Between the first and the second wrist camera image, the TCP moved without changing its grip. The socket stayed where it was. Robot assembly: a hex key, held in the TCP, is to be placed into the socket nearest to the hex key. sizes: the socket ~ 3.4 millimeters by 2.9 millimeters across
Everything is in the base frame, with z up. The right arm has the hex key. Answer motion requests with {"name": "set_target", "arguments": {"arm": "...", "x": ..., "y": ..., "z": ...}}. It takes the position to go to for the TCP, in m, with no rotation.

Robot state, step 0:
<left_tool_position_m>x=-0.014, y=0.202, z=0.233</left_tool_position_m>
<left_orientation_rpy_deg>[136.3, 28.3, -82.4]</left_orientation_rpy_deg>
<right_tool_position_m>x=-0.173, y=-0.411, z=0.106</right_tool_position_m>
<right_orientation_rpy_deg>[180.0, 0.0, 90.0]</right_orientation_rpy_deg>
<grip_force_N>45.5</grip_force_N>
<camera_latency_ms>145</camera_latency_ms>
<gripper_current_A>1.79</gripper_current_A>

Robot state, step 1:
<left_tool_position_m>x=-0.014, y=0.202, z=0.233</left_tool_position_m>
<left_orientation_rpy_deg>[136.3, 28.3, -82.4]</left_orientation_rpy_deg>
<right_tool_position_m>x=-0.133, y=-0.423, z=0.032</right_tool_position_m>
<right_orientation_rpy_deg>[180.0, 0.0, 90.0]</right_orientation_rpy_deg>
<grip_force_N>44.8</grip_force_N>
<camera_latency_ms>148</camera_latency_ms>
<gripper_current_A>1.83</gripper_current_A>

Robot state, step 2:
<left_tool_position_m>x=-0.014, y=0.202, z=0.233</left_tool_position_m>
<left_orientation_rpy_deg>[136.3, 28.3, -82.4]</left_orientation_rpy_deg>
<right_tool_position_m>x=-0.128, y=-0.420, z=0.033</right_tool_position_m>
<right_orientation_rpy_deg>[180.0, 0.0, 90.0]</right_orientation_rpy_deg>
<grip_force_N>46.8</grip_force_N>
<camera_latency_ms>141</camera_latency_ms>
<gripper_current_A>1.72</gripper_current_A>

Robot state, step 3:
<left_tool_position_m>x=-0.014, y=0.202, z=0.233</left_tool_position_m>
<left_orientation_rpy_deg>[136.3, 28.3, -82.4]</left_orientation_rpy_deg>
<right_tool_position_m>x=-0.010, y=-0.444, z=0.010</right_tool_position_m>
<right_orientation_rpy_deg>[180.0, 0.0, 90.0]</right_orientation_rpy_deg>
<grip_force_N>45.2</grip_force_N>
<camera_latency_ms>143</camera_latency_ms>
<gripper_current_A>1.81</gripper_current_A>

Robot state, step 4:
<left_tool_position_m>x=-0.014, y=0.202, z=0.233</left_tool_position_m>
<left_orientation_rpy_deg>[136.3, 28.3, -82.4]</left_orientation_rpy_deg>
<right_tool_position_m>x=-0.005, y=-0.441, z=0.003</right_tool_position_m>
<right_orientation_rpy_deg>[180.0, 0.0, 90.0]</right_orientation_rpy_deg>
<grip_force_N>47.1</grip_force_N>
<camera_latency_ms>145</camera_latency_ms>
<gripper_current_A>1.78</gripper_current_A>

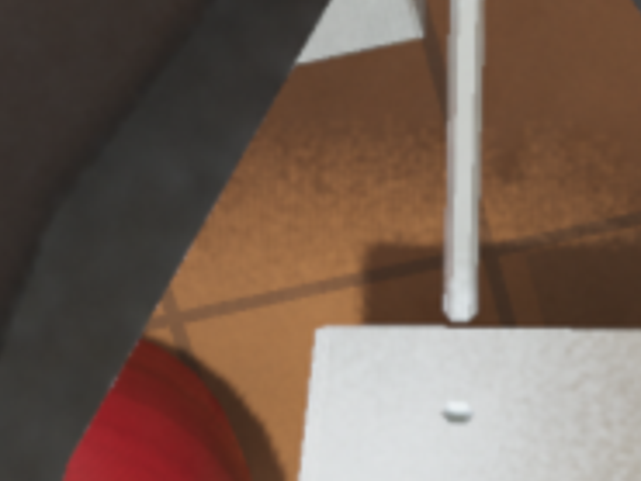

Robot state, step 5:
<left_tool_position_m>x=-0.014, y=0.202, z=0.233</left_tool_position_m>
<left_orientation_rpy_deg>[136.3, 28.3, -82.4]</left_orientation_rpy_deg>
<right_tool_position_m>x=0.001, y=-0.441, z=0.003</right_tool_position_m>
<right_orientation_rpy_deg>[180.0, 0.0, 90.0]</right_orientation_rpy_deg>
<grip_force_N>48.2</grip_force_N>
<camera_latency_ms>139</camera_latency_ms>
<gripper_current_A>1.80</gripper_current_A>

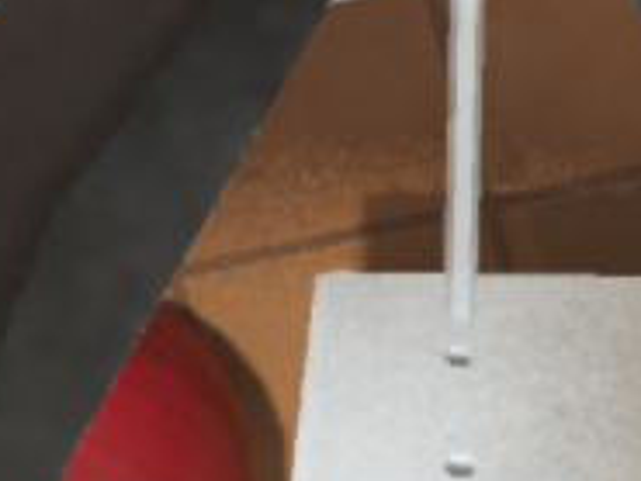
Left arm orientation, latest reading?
[136.3, 28.3, -82.4]
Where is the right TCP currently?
x=0.001, y=-0.441, z=0.003
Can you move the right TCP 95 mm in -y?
{"name": "set_target", "arguments": {"arm": "right", "x": 0.001, "y": -0.536, "z": 0.003}}
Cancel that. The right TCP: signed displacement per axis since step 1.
x=0.134, y=-0.018, z=-0.029
